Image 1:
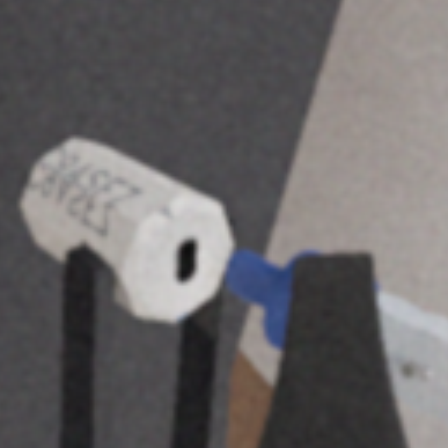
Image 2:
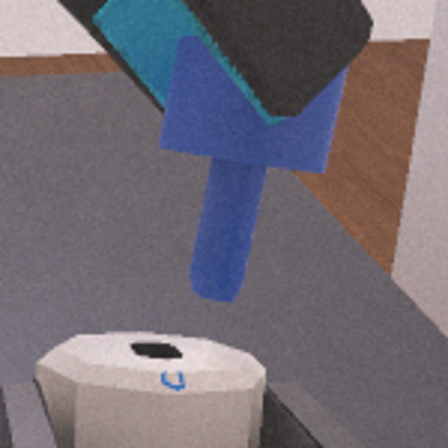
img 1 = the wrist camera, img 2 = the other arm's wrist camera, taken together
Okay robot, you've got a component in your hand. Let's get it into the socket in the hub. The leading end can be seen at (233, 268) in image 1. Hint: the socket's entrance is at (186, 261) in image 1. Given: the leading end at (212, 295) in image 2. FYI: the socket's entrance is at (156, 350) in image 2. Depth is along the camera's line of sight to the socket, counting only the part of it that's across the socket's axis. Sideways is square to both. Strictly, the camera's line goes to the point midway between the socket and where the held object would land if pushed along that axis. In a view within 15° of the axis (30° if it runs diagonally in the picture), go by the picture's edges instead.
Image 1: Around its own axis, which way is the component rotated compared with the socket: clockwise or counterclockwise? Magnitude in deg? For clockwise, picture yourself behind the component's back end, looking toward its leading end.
Counterclockwise, 4°
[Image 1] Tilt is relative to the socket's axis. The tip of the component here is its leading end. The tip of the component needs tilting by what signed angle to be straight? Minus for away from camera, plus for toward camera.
-6°
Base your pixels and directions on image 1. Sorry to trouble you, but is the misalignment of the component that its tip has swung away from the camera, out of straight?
No
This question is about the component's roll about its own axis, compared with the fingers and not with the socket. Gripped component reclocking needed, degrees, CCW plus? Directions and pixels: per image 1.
+11°
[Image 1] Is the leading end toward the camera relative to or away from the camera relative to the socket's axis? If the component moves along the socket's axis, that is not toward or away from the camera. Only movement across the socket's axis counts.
Away
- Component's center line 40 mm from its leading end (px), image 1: (396, 348)
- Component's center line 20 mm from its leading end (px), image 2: (245, 132)
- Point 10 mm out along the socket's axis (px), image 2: (161, 270)
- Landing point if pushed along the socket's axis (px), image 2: (207, 352)
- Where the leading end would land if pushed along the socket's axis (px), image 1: (211, 255)
